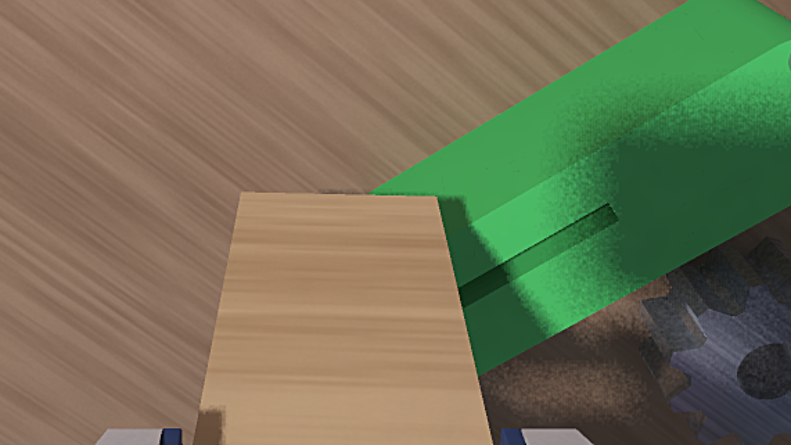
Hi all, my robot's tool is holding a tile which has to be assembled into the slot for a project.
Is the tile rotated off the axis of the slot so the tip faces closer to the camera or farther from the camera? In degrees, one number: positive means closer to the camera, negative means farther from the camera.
-2

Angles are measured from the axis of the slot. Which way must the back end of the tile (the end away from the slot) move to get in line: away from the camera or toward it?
Away from the camera

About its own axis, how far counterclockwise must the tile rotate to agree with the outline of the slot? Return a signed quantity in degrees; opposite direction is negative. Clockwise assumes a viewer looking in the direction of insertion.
34

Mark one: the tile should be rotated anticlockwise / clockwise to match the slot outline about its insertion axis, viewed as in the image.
anticlockwise

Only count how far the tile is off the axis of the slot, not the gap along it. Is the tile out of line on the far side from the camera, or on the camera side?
On the camera side, 30 mm.

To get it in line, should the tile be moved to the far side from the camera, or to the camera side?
To the far side from the camera, 30 mm.

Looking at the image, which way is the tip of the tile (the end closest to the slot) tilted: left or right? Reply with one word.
right

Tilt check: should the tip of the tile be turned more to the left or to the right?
left

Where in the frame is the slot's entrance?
(529, 259)

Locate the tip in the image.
(338, 200)

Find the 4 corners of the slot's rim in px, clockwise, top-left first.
(441, 297), (608, 202), (619, 220), (453, 314)

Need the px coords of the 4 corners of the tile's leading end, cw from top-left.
(241, 191), (436, 196), (435, 208), (241, 204)

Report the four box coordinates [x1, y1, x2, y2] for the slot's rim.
[441, 202, 619, 314]

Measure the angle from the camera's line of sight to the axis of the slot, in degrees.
34

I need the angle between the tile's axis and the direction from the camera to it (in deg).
26

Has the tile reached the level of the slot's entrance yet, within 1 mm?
no

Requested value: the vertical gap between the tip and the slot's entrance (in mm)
10

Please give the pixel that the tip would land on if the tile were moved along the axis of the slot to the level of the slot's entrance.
(334, 176)
